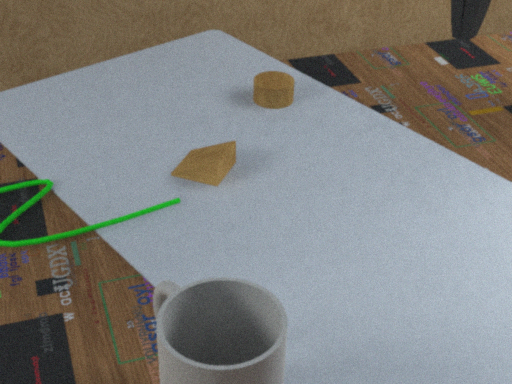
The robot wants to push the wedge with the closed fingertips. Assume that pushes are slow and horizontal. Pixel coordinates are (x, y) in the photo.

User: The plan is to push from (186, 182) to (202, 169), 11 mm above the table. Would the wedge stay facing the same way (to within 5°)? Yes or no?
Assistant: Yes

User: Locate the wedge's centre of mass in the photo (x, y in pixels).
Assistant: (209, 162)
